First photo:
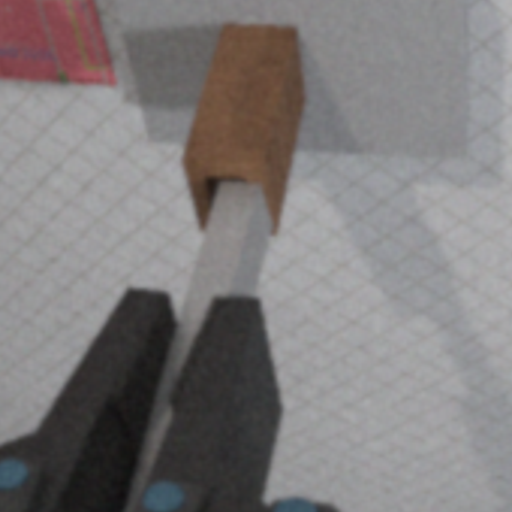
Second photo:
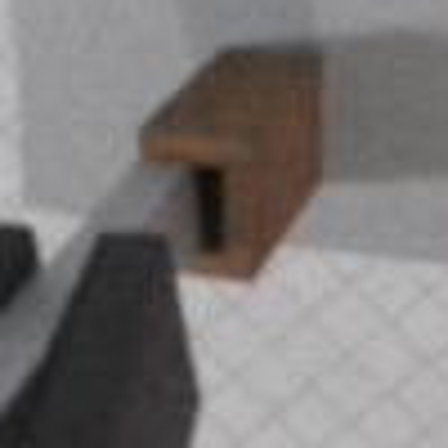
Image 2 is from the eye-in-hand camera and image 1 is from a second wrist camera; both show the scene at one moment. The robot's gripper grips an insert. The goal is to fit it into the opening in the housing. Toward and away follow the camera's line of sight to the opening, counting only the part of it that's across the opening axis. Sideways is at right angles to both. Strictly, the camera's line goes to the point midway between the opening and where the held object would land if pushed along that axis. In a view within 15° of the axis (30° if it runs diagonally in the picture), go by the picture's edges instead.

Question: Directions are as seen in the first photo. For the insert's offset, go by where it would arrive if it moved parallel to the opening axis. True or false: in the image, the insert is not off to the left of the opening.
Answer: True
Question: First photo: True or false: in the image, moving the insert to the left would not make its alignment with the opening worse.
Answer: True
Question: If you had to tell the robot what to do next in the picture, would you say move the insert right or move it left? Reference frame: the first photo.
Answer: I'd say move it left.
